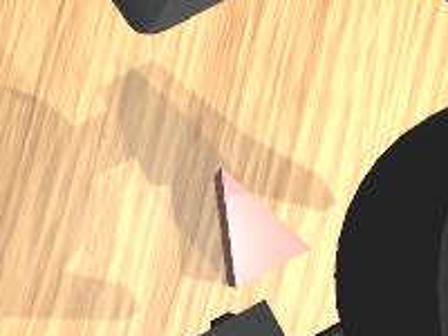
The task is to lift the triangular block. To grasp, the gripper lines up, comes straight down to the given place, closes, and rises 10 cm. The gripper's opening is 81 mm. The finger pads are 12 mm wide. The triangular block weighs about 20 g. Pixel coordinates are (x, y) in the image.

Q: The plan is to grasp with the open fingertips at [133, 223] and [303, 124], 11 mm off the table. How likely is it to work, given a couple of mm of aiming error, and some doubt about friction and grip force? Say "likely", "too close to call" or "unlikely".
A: likely
